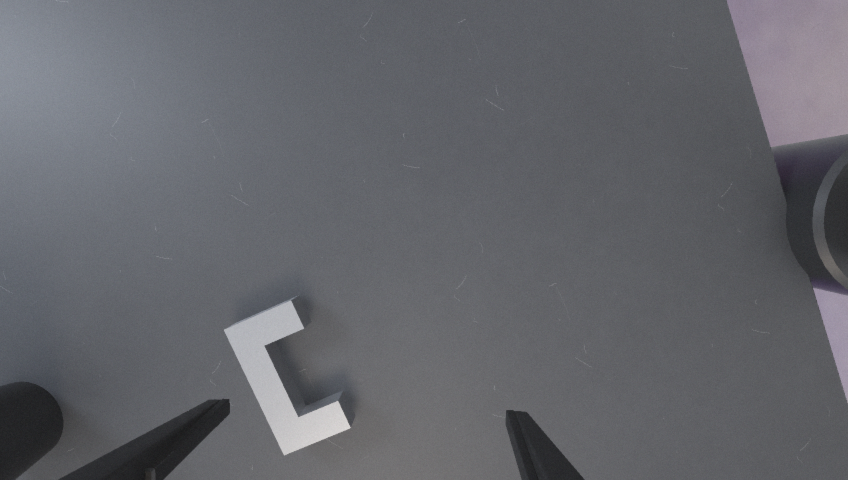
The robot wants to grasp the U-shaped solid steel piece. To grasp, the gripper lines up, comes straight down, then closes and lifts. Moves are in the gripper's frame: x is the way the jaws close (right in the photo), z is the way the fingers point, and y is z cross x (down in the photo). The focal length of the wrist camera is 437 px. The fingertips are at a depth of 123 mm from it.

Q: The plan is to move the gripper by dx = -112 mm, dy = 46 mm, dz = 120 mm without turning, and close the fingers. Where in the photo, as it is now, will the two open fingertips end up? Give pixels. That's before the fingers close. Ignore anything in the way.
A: (140, 377) and (274, 382)

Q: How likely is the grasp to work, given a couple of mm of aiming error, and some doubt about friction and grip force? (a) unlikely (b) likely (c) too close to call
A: a
